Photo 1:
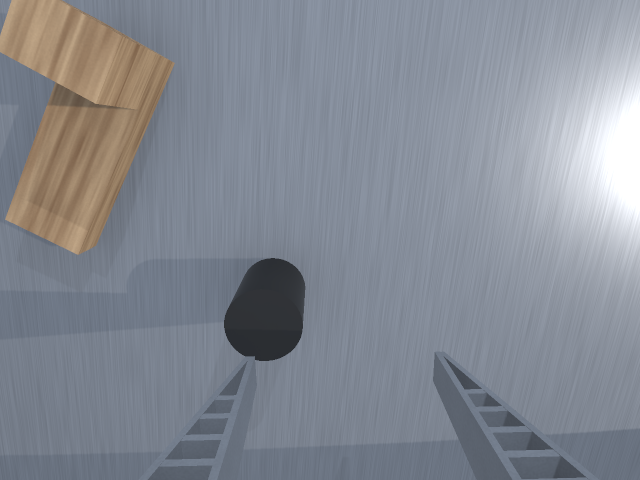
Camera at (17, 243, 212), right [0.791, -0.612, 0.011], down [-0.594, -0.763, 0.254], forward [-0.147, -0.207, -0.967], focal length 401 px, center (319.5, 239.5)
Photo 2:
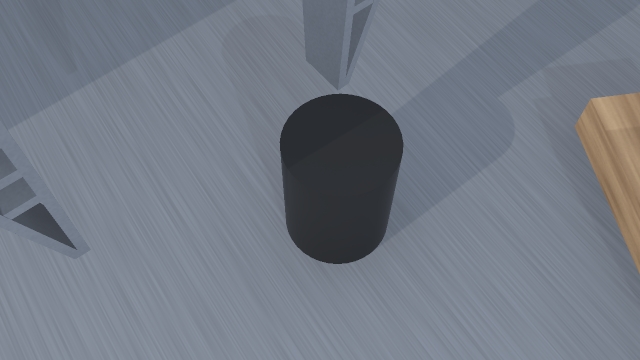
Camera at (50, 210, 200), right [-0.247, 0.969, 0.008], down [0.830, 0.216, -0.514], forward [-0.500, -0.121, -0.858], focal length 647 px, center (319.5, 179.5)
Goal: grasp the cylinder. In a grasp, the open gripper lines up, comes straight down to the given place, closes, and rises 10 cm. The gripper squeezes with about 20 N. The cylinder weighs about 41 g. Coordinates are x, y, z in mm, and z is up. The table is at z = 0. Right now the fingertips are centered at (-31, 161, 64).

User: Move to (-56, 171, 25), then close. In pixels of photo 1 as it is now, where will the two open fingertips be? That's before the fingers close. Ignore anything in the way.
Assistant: (217, 339) and (361, 336)

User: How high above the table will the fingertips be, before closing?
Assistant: 25 mm

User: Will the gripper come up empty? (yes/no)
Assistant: yes

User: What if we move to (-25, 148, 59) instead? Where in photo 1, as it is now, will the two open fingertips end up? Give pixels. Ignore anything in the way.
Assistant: (289, 376) and (459, 372)

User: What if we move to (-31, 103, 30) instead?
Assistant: (336, 410) and (475, 406)

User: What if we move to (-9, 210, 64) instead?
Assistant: (217, 249) and (411, 245)

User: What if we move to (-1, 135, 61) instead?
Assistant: (351, 370) and (524, 365)
